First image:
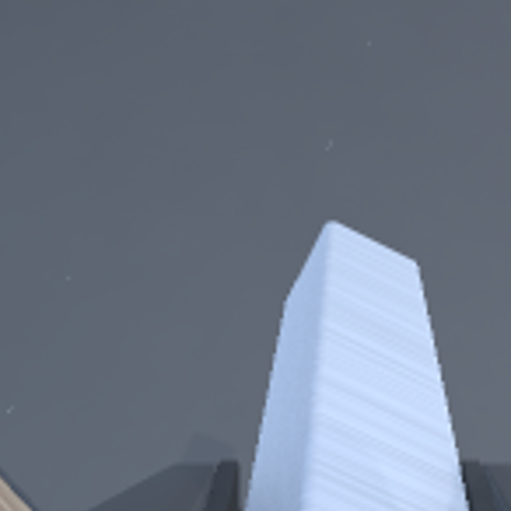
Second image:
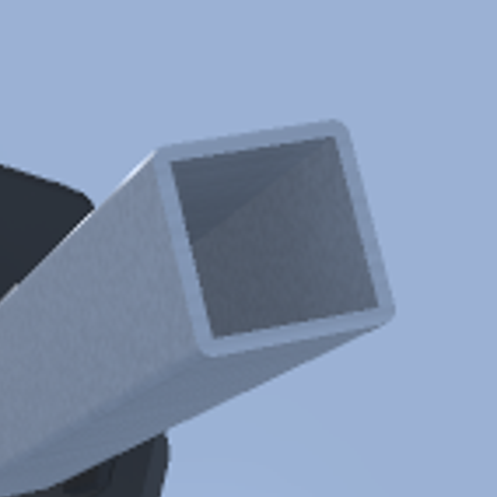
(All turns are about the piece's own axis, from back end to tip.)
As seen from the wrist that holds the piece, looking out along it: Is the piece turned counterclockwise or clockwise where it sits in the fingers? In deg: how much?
Clockwise, 27.0°
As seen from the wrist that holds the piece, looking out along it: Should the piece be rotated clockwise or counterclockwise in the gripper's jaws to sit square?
Counterclockwise
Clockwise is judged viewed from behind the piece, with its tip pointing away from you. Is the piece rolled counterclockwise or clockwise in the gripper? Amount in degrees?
Clockwise, 27.0°
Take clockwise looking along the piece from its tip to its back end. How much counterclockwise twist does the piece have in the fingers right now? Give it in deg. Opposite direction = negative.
27.0
